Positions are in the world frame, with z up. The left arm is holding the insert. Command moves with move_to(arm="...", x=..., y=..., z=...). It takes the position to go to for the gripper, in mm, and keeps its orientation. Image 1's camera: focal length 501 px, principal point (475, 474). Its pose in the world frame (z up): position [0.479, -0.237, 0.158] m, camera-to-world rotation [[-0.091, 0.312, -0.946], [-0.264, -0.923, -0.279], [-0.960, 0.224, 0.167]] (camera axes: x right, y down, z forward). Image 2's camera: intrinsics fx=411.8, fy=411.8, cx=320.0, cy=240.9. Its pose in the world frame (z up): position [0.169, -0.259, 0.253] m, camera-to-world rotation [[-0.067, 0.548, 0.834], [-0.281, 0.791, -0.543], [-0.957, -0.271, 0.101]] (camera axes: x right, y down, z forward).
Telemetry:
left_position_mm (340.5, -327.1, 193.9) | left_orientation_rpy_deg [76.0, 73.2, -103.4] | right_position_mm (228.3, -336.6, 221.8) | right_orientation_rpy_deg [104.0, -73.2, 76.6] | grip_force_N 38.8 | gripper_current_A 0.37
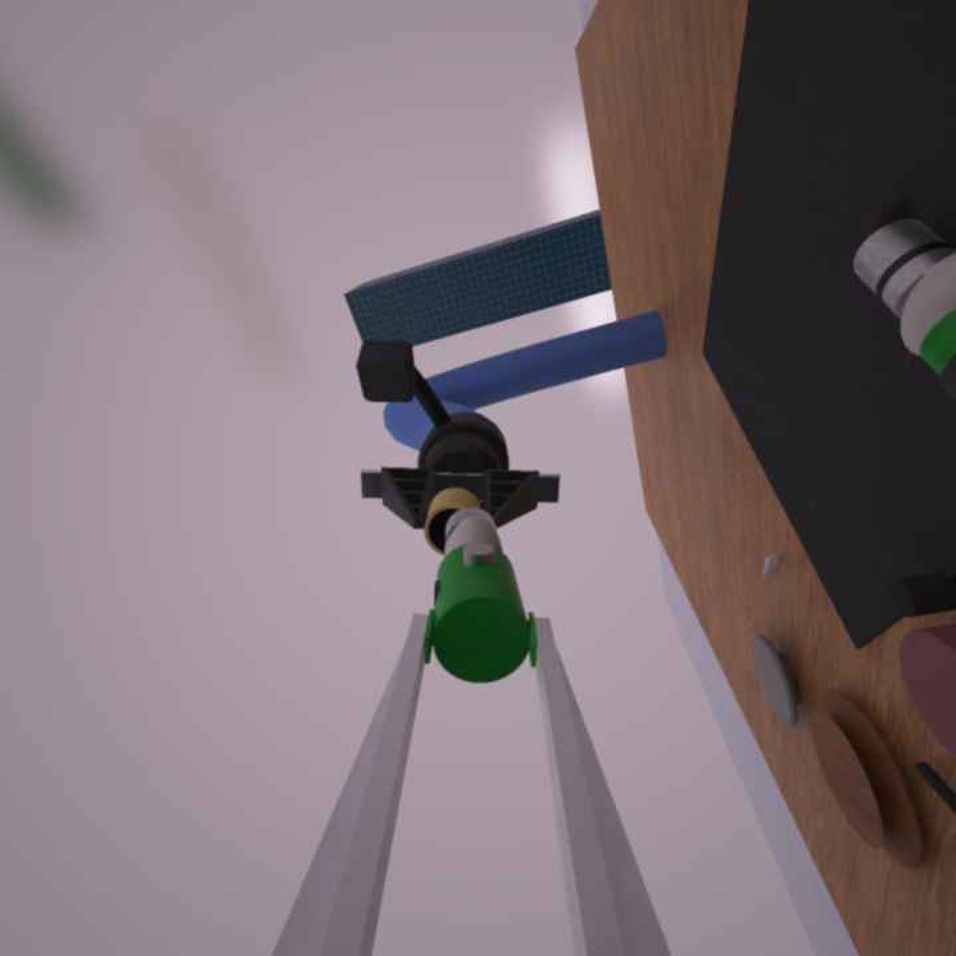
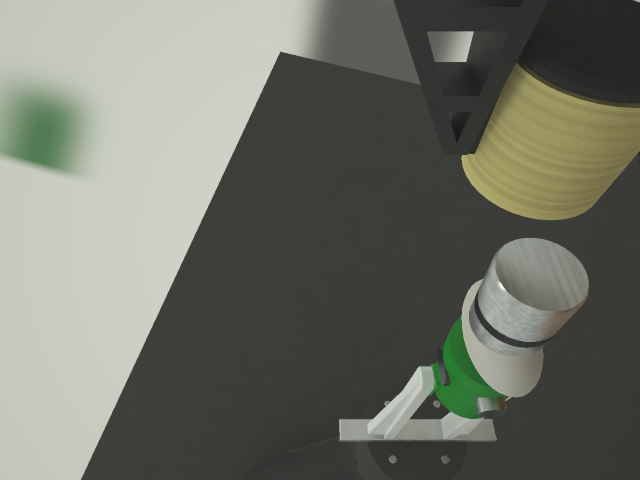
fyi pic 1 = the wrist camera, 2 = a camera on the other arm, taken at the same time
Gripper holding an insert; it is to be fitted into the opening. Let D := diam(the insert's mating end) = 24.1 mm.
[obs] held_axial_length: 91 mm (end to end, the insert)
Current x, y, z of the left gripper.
(340.5, -327.1, 193.9)
